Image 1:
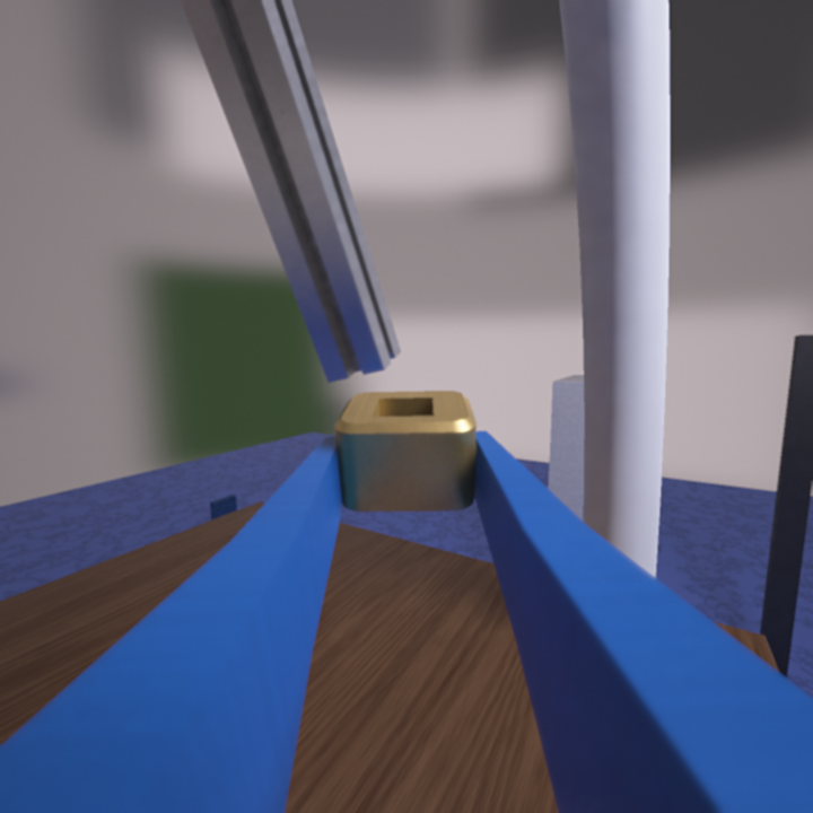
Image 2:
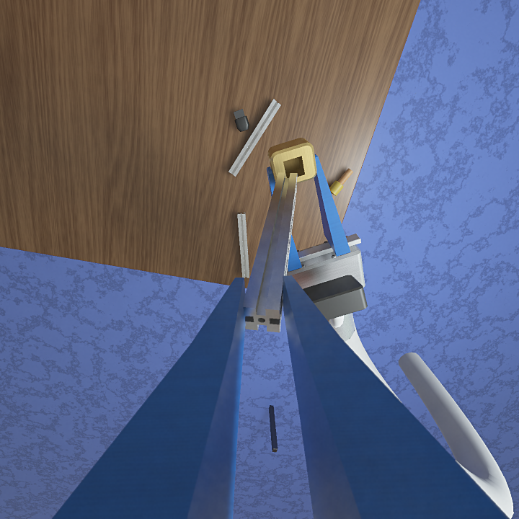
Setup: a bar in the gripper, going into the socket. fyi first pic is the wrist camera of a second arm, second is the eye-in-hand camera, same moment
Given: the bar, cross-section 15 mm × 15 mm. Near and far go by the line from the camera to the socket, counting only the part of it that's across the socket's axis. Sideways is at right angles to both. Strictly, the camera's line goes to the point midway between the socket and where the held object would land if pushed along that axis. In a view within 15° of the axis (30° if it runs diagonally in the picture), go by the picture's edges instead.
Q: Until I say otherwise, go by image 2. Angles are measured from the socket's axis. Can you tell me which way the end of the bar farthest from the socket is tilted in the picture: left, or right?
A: Left

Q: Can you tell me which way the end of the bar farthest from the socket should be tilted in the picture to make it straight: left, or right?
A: Right

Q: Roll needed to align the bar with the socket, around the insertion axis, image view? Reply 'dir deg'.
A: ccw 12

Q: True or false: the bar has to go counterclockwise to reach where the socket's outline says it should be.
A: True.

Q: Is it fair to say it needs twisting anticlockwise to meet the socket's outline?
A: Yes

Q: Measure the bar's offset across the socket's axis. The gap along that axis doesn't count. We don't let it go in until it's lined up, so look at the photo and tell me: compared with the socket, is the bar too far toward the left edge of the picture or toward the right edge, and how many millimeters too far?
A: Toward the left edge, 10 mm

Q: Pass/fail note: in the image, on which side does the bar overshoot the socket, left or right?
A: Left

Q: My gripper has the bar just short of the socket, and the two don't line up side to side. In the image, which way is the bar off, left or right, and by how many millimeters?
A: Left, 10 mm

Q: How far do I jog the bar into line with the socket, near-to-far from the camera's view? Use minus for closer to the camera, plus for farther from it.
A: -2 mm

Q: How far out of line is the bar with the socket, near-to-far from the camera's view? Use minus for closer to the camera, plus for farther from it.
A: +2 mm
